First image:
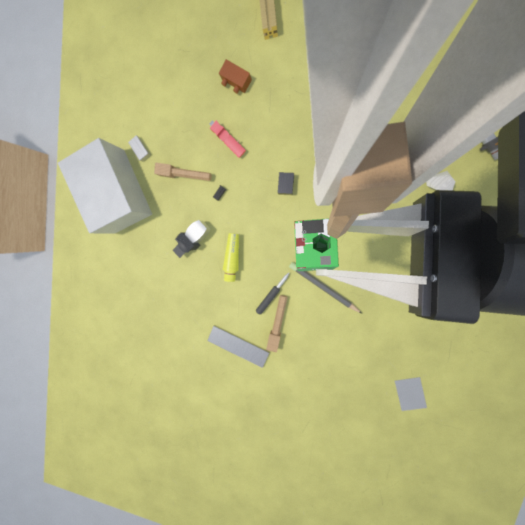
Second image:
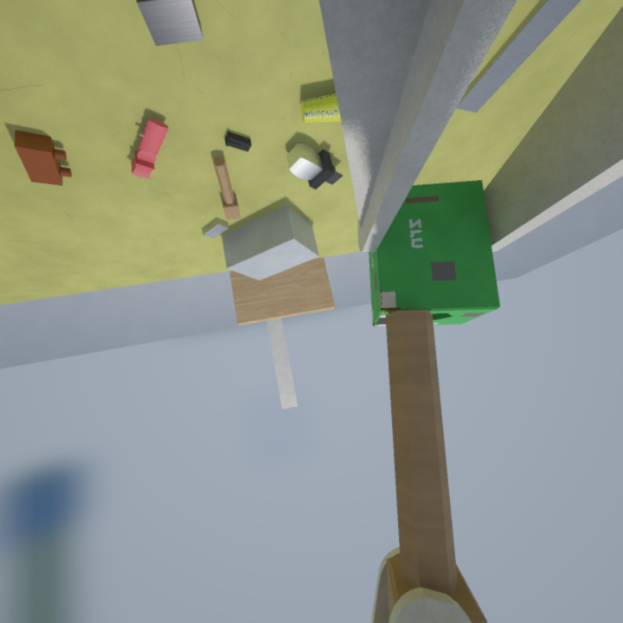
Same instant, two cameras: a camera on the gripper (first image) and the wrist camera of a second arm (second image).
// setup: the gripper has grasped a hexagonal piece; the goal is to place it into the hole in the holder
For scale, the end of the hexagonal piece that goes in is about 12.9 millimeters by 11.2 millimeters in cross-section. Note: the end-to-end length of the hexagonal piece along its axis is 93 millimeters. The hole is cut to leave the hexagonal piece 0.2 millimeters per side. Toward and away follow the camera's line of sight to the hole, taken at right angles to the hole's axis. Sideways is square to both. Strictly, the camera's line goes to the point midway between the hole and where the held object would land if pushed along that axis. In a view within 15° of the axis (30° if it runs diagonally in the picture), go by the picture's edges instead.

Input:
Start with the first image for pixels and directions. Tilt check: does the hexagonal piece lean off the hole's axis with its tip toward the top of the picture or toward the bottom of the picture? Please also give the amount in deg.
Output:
0°

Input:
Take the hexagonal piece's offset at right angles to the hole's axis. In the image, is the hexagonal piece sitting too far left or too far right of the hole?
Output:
Right

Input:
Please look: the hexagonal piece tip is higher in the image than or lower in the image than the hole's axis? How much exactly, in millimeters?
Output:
higher, 8.8 mm
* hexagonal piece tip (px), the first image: (336, 229)
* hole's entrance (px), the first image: (321, 243)
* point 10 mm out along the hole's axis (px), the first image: (322, 240)
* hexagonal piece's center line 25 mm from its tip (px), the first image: (341, 219)
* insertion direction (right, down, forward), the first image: [0.18, 0.09, 0.98]
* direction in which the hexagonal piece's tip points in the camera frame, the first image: [0.18, 0.09, 0.98]
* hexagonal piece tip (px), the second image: (408, 314)
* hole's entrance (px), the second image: (430, 317)
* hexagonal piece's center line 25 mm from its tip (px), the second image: (415, 406)
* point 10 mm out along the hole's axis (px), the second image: (433, 349)
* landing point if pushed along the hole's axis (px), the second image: (408, 311)
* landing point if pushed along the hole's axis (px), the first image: (335, 229)
